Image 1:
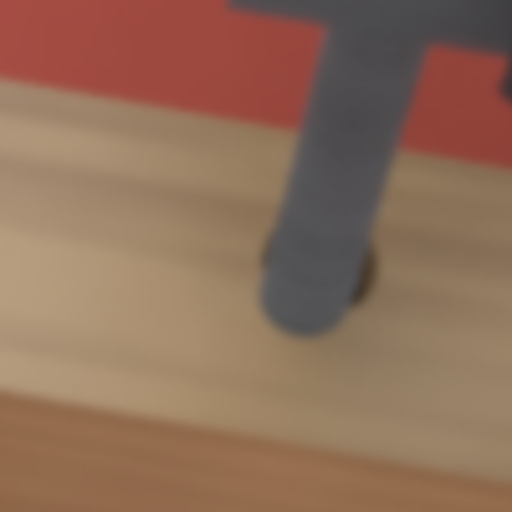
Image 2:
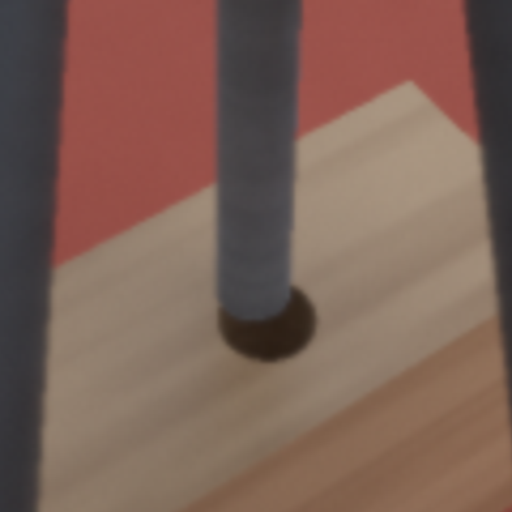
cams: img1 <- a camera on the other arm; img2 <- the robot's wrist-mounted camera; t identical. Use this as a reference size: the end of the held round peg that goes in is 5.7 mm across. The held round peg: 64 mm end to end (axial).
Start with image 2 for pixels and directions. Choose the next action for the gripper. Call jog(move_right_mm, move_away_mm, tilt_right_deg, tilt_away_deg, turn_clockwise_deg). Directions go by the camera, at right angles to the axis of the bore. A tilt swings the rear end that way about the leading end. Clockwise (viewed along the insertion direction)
jog(1.1, -2.6, 0, 0, 0)
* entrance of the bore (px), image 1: (320, 262)
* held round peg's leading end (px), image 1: (304, 297)
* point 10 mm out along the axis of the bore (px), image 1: (343, 181)
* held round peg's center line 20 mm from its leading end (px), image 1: (351, 129)
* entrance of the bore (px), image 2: (267, 319)
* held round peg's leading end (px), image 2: (252, 288)
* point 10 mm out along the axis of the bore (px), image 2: (269, 232)
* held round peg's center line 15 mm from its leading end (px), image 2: (255, 154)
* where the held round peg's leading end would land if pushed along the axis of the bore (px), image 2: (252, 290)
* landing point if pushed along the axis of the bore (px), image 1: (303, 298)
